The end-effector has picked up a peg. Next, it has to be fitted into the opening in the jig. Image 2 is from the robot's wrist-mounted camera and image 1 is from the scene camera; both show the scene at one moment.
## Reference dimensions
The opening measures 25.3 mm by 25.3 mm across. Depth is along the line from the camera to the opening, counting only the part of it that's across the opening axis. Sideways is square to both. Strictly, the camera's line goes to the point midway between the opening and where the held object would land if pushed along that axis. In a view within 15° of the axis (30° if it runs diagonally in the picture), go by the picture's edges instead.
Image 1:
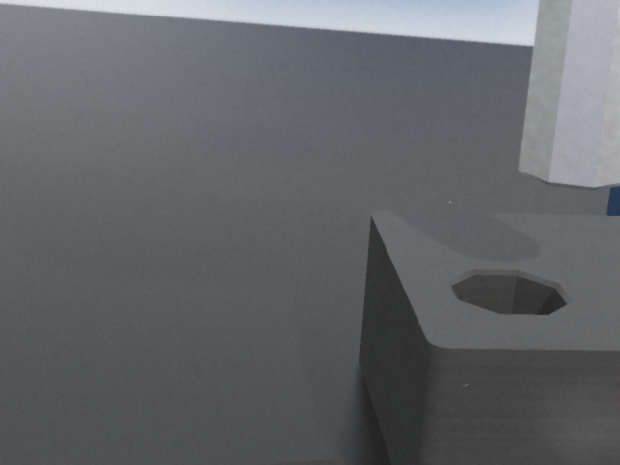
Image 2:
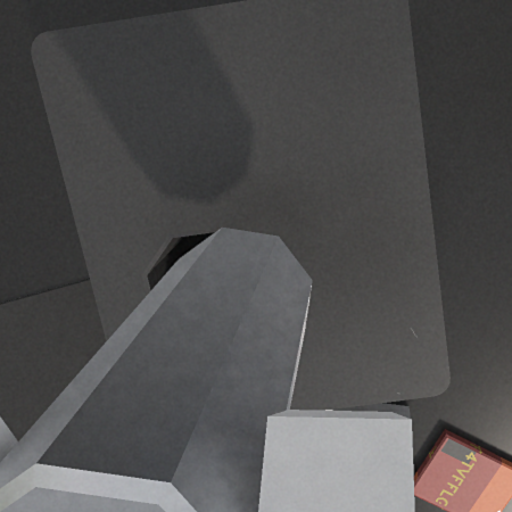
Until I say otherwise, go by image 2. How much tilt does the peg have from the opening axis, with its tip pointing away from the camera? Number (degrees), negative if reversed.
0.0
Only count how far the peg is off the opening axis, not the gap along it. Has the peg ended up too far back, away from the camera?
No
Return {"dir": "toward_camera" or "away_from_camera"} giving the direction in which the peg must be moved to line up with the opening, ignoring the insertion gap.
{"dir": "away_from_camera"}
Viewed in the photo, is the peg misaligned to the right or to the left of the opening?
Right
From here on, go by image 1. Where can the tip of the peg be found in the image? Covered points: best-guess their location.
(571, 174)
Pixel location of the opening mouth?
(509, 291)
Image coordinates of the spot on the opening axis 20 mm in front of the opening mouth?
(519, 210)
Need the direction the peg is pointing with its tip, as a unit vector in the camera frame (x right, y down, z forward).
[-0.06, 0.94, 0.33]
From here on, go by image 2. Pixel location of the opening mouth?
(207, 291)
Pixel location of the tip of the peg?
(243, 294)
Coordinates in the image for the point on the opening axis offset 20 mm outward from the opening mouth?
(188, 321)
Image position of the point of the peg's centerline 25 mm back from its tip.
(220, 343)
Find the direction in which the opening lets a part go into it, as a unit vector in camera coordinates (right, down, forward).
[0.01, -0.32, 0.95]
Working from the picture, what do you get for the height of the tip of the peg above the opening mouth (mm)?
27.0
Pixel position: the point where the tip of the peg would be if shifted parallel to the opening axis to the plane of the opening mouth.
(261, 256)
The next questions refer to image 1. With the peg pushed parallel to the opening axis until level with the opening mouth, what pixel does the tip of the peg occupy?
(556, 282)
